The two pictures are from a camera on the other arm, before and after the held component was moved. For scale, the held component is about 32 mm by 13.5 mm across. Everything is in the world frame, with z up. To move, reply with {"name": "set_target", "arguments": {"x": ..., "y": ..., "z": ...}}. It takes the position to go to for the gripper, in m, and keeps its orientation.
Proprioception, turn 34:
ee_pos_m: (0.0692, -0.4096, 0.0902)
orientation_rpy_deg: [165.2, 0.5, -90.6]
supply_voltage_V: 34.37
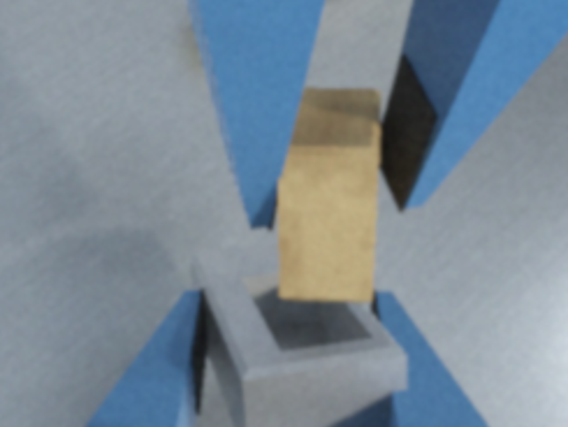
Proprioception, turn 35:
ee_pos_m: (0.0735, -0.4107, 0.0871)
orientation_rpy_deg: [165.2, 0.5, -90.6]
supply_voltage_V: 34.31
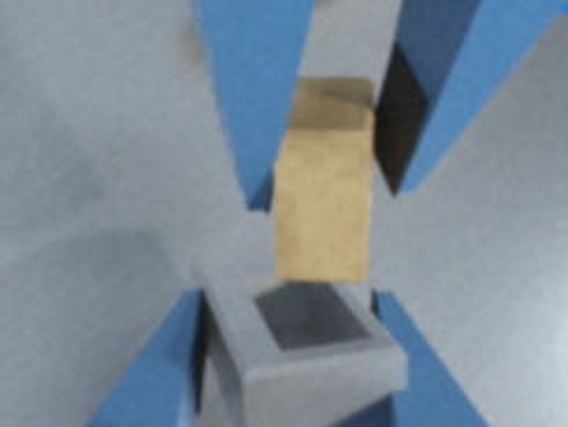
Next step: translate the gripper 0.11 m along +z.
{"name": "set_target", "arguments": {"x": 0.0735, "y": -0.4107, "z": 0.1971}}
